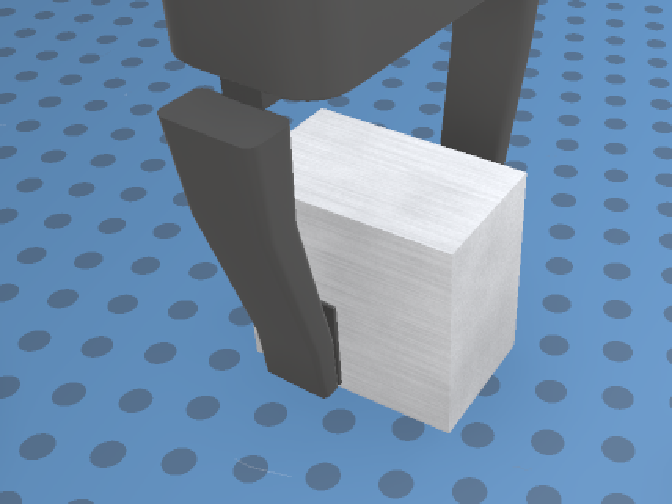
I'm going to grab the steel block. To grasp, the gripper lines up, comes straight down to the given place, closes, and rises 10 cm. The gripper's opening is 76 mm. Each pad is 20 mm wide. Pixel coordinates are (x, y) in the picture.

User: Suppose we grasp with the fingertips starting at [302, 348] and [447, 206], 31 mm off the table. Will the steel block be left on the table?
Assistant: No
